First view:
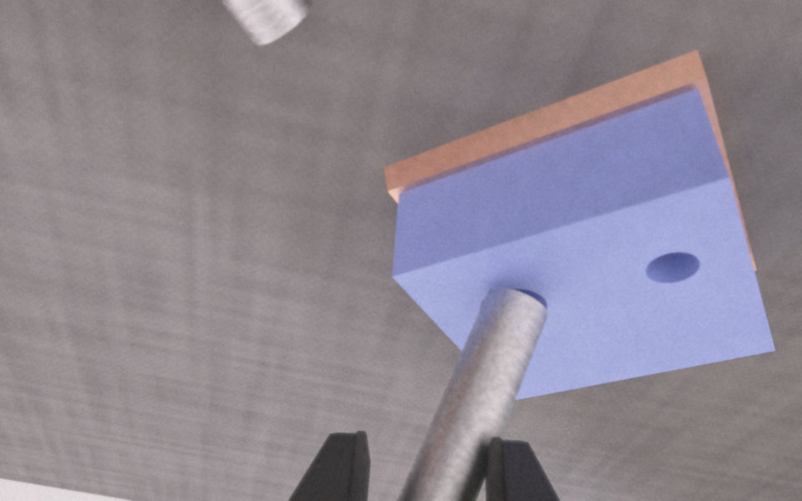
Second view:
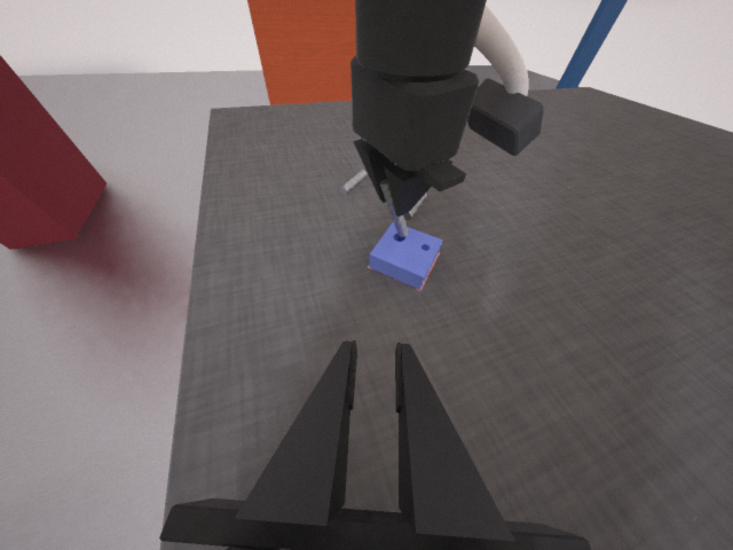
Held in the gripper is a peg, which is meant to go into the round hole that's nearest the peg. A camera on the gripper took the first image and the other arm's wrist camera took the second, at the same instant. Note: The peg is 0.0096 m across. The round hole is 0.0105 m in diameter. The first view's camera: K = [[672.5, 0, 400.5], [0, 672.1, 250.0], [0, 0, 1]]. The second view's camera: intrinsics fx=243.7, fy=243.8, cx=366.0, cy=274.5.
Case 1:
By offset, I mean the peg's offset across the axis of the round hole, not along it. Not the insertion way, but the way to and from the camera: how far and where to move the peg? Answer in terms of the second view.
2.9 mm closer to the camera
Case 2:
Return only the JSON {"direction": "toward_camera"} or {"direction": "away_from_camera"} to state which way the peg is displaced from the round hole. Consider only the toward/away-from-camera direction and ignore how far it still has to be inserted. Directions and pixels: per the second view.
{"direction": "away_from_camera"}
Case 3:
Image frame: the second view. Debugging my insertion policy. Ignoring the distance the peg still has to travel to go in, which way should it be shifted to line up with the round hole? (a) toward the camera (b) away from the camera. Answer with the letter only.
a
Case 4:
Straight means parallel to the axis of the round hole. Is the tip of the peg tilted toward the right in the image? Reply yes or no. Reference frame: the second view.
yes
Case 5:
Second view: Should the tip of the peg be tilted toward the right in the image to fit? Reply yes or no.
no
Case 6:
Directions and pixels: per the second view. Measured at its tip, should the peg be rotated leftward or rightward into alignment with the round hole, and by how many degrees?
Leftward, 24°
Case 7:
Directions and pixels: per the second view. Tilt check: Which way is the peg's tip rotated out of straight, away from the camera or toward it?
The tip is rotated 8° toward the camera.
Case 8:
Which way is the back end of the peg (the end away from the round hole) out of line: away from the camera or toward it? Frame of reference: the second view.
Away from the camera
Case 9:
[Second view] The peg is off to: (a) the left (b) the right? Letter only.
b
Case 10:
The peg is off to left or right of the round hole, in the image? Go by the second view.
Right
